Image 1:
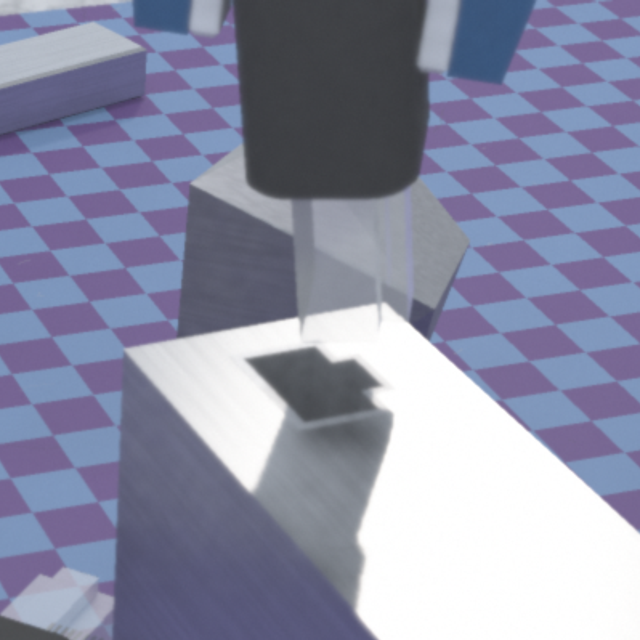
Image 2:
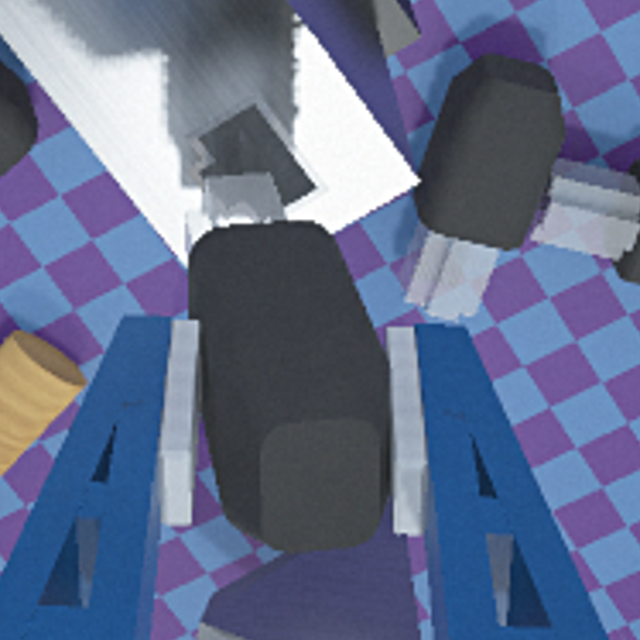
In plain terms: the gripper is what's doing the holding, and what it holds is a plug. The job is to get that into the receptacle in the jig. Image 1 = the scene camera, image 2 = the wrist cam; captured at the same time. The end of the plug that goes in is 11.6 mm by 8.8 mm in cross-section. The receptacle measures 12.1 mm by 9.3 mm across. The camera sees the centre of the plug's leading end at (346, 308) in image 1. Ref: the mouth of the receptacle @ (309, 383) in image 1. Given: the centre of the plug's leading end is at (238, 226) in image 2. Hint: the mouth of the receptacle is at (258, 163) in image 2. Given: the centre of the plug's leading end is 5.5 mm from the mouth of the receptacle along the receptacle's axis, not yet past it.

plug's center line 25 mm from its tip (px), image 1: (333, 39)
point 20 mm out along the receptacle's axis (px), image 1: (328, 167)
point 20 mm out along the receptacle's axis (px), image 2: (268, 277)
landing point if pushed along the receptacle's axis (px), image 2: (236, 197)
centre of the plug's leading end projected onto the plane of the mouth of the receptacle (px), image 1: (341, 364)

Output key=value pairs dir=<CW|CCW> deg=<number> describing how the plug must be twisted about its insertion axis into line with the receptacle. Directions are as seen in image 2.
dir=CCW deg=33

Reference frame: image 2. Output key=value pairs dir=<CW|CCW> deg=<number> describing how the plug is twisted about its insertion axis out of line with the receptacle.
dir=CW deg=33

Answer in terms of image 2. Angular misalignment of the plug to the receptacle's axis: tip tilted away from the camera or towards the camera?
away

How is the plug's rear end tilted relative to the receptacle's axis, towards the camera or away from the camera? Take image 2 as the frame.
towards

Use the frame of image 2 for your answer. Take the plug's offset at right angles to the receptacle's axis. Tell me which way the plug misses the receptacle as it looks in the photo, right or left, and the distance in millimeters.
Left, 3 millimeters

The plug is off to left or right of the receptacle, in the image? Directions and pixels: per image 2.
Left

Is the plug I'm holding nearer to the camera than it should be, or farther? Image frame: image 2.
It's farther than it should be.

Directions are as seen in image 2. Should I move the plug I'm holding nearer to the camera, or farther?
I should move it nearer.

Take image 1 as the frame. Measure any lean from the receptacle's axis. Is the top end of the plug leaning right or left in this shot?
Left.

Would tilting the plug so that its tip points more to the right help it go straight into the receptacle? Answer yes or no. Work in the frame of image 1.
no

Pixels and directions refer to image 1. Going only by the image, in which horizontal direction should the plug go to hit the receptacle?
Leftward
